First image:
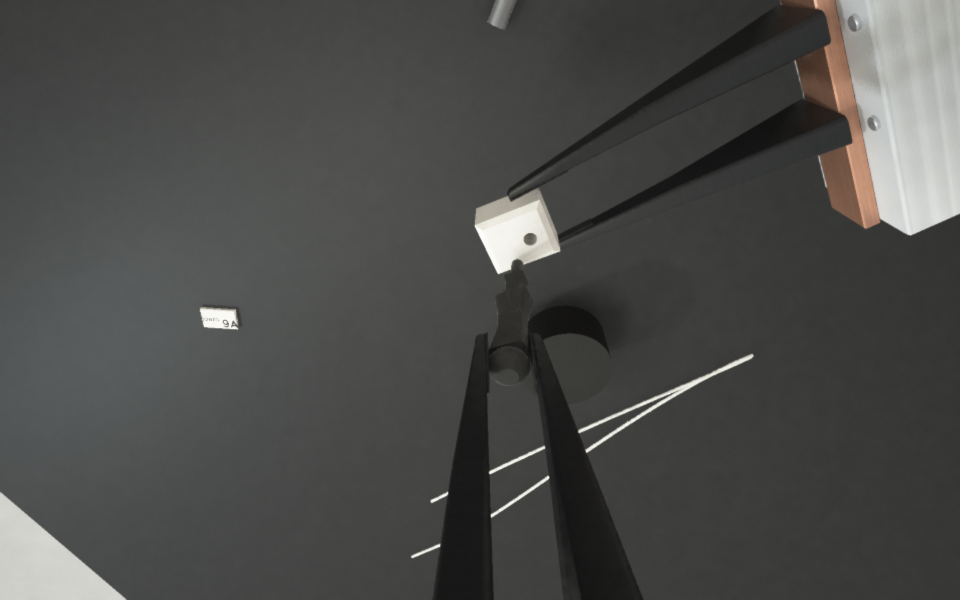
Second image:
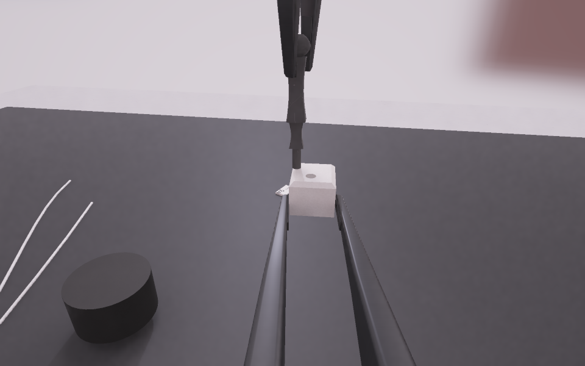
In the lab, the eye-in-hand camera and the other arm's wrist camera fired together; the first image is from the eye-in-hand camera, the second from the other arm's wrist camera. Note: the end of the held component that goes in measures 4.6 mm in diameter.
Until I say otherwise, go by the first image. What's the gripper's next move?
Swing the held component's tail end 4° to the right and 3° nearer to the camera, pivoting on its tip. Shift the held component 6 mm to the right and 10 mm nearer to the camera. Then push it straight in.
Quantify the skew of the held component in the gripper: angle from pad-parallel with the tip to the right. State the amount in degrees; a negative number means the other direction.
6
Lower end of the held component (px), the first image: (517, 264)
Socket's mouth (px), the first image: (530, 239)
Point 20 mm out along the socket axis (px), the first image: (533, 264)
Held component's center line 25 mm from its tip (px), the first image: (514, 301)
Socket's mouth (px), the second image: (310, 176)
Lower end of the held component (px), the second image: (296, 167)
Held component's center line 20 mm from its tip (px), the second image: (296, 129)
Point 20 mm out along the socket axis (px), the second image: (312, 137)
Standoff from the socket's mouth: 0 mm
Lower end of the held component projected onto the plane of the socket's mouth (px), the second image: (296, 168)
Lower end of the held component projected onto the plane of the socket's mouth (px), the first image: (517, 263)
